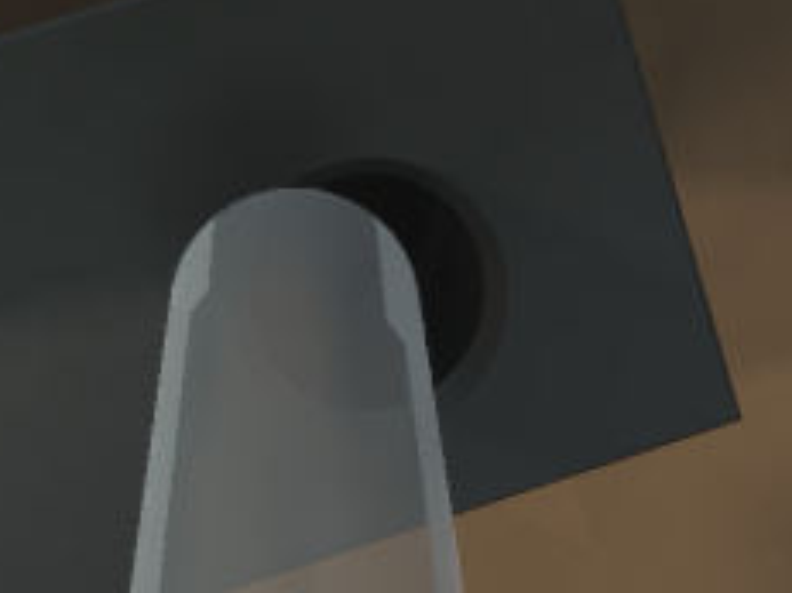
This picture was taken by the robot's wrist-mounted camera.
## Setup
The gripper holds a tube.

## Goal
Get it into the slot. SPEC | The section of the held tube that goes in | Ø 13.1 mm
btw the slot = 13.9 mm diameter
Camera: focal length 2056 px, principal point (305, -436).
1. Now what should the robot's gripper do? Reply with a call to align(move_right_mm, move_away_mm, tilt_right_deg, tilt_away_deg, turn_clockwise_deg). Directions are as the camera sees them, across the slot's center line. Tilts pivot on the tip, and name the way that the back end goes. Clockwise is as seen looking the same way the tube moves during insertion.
align(4.1, 4.7, 6, -4, 0)
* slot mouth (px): (370, 298)
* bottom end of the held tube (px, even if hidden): (294, 301)
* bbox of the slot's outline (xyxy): [252, 178, 487, 418]
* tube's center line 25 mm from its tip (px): (296, 557)
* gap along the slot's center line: 0.0103 m
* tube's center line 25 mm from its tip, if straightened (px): (343, 503)
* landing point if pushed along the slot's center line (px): (280, 243)
